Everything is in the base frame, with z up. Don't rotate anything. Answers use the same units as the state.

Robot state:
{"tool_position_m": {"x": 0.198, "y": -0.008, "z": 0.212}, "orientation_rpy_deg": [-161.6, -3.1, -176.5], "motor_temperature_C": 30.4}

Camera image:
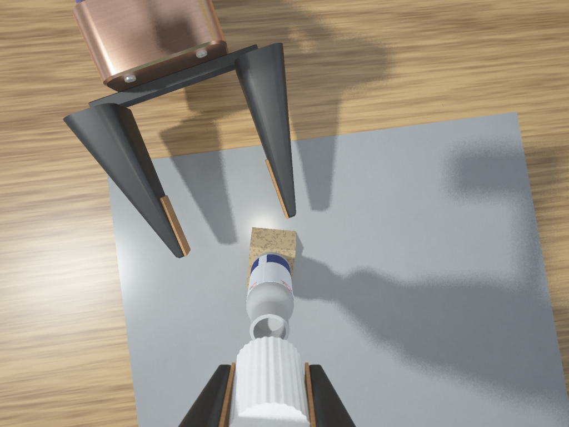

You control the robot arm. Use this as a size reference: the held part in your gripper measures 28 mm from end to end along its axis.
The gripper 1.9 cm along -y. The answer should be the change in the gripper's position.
{"x": 0.000, "y": -0.019, "z": 0.000}
